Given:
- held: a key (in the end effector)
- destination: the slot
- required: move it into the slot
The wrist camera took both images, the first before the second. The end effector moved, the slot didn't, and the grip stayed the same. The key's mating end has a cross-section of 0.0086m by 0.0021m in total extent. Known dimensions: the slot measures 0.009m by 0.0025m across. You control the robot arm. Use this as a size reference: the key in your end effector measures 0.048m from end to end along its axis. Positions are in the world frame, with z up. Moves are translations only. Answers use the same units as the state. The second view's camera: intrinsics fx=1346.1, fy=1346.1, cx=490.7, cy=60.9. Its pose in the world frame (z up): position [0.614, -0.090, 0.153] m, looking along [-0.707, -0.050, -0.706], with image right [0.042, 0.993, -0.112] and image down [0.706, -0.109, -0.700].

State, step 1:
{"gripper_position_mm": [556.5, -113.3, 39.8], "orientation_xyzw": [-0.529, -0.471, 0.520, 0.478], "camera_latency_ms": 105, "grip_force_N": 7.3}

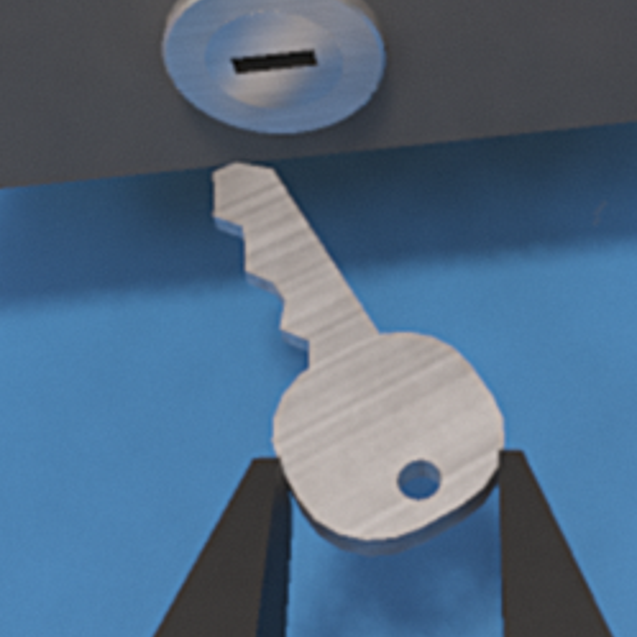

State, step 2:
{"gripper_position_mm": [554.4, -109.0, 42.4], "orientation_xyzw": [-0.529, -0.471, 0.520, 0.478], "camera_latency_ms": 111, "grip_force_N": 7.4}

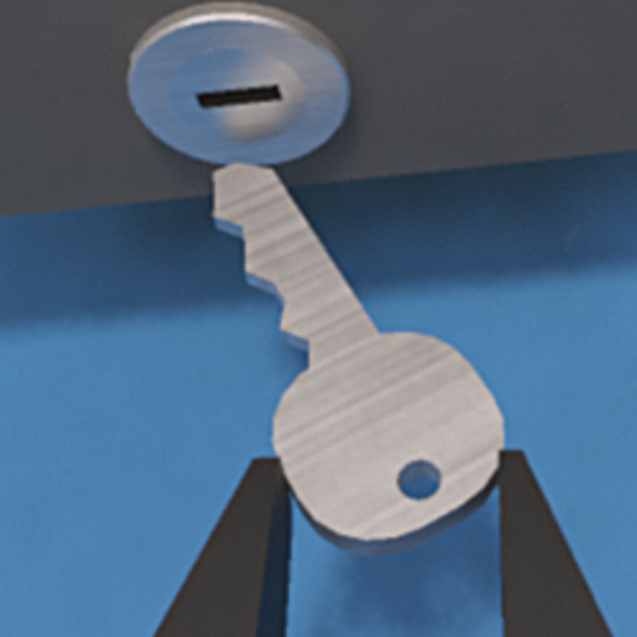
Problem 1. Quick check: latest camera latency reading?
111 ms
